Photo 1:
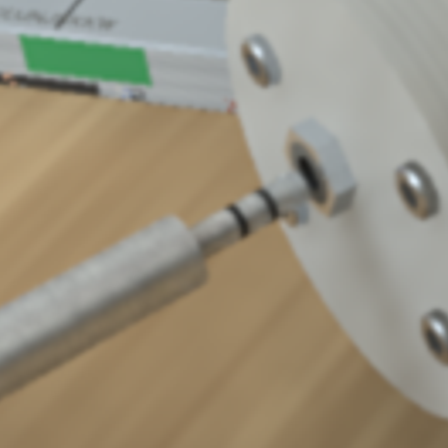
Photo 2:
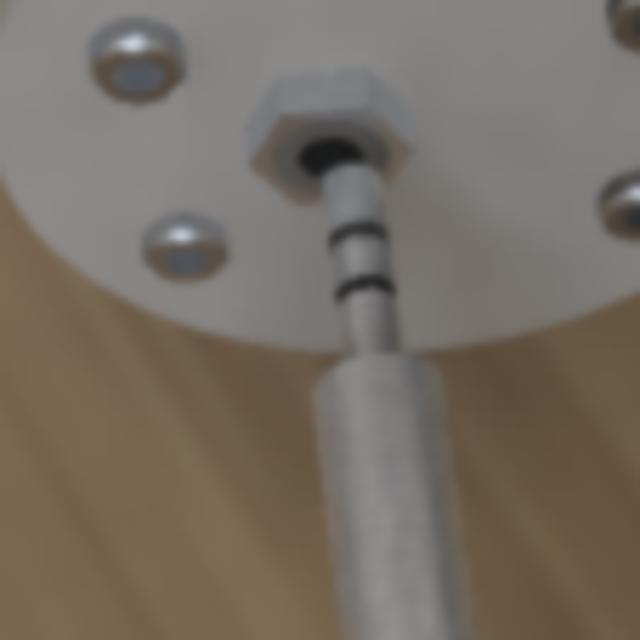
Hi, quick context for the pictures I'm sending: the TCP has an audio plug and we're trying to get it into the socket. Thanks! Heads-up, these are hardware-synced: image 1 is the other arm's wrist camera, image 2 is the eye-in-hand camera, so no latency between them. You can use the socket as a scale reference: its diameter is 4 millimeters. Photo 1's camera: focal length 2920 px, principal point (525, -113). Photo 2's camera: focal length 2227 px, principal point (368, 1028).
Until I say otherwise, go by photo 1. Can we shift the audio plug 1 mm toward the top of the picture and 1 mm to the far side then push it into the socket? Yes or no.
No. Swing the audio plug's tail end 2.5° toward the top of the picture and 2.4° to the far side, pivoting on its leading end. Then make that move, and guide it straight in.
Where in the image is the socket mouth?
(308, 173)
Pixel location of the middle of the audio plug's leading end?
(303, 184)
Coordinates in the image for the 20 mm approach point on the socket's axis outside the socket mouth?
(133, 260)
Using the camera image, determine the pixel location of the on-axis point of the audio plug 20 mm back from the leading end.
(133, 279)
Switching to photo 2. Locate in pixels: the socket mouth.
(330, 157)
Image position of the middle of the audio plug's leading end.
(349, 175)
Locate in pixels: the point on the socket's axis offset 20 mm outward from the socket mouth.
(349, 466)
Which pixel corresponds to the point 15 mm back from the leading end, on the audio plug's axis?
(379, 405)
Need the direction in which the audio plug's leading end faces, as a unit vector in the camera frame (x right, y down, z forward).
[-0.12, -0.96, 0.24]
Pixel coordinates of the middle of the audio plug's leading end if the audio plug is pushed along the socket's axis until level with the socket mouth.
(348, 157)
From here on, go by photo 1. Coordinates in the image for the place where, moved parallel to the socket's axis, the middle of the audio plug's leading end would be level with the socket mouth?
(314, 178)
